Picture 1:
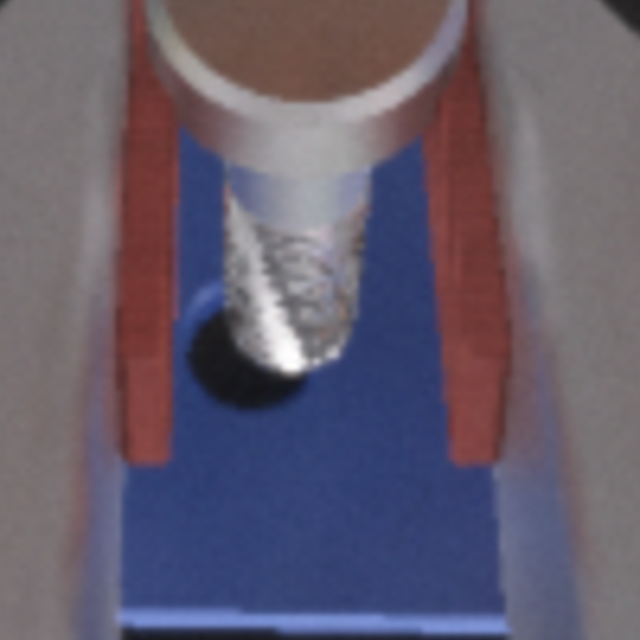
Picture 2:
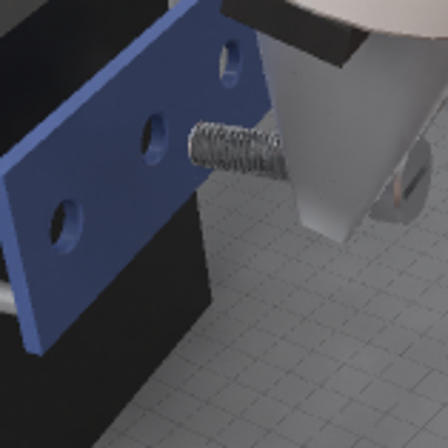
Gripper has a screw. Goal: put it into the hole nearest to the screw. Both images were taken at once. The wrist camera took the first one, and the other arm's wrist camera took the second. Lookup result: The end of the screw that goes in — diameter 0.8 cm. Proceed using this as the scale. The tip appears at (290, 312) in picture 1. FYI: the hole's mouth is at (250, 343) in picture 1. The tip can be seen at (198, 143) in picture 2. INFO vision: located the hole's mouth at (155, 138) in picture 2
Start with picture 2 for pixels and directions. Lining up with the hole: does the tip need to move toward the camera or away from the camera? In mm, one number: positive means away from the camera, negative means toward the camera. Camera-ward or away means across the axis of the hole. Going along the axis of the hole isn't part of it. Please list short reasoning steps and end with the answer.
Picture 2: tip at (198, 143), hole at (155, 138)
Picture 1: tip at (290, 312), hole at (250, 343)
Let g be the gap along the axis, d the offset away from picture 2's camera, and s the offset downward in picture 2
s ≈ -0.4 mm
In picture 2 it looks 7.4 mm out along the axis: 0.87 g + 0.49 d = 7.4
In picture 1 it looks 2.4 mm across the axis (right is positive): -0.82 d + 0.57 s = 2.4
Solving: g = 10.3 mm, d = -3.2 mm
So: 3.2

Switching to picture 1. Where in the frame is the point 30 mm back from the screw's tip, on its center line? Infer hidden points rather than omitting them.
(301, 76)

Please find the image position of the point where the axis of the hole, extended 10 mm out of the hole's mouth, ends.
(251, 281)

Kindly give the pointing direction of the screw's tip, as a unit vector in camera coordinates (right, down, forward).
[0.00, 0.55, 0.83]

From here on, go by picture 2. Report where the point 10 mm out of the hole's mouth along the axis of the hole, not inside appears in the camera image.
(205, 146)

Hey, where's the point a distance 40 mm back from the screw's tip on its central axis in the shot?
(415, 179)

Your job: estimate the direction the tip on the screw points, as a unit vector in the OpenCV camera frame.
[-0.88, -0.15, 0.44]

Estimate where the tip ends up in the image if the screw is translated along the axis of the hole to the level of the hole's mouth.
(147, 134)

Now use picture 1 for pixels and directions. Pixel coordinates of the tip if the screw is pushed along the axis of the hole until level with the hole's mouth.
(287, 375)
